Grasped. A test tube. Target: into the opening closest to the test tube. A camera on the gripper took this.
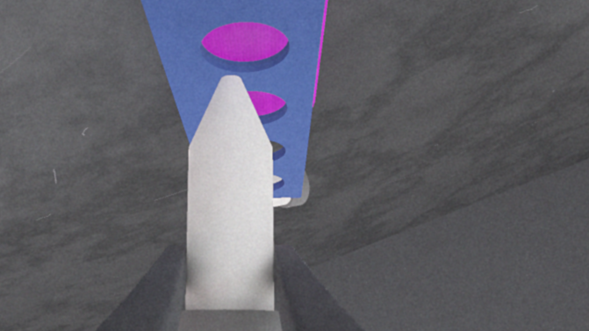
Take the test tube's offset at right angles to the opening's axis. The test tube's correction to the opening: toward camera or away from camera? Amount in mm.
Away from camera, 1.2 mm.

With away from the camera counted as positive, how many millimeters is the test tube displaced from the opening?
-1.2 mm

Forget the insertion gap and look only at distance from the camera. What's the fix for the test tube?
Move it away from the camera.

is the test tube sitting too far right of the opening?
no

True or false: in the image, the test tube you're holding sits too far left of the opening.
True

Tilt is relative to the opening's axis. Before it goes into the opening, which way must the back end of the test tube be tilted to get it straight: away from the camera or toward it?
The back end must be tilted 5.1° toward the camera.
